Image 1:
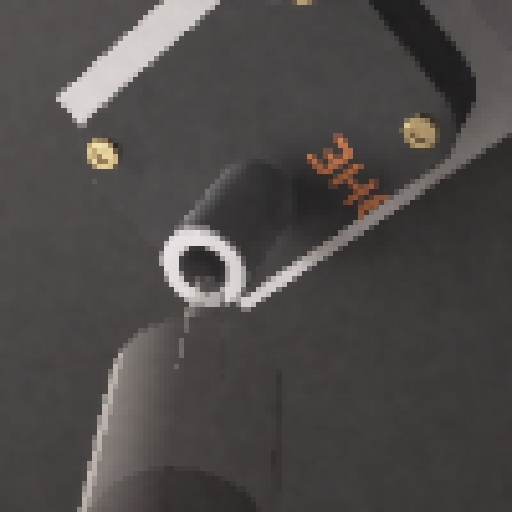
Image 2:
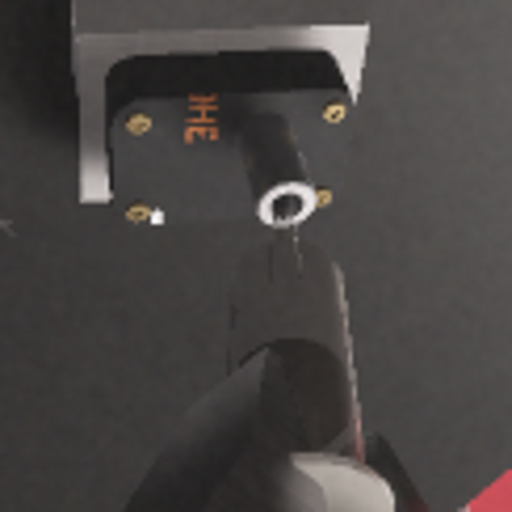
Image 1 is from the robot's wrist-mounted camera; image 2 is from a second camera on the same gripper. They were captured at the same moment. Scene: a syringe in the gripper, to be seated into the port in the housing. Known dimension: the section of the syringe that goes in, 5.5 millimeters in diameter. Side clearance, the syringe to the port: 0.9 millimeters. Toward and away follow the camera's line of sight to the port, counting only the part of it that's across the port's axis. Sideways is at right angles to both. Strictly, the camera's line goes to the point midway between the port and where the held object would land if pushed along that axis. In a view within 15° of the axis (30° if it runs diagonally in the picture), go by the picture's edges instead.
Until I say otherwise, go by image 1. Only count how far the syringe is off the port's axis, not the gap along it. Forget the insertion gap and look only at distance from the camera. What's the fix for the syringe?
Move it away from the camera.
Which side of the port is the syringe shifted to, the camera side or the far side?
The camera side, 1.5 mm.
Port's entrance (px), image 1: [203, 269]
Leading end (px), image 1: [208, 291]
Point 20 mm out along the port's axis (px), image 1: [146, 347]
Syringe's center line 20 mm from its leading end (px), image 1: [197, 379]
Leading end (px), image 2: [283, 218]
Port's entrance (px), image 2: [287, 206]
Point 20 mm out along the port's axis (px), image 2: [309, 279]
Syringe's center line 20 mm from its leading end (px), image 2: [286, 279]
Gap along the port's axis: 5.4 mm
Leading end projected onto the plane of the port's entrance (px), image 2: [277, 200]
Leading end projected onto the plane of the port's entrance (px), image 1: [222, 272]
